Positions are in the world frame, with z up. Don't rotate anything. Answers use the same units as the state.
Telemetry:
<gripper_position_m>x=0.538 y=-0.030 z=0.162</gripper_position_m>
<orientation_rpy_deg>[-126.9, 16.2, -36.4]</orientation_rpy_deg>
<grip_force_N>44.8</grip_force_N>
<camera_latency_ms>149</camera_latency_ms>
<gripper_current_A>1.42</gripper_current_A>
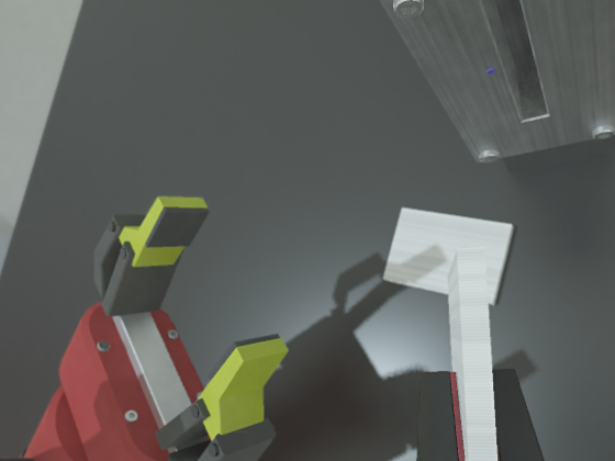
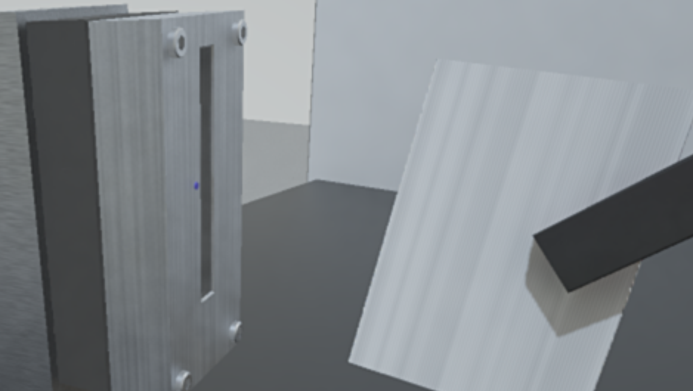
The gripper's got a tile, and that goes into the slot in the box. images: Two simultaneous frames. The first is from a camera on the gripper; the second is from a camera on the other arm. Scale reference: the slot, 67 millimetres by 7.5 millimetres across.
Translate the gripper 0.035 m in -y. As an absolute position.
x=0.538 y=-0.065 z=0.162
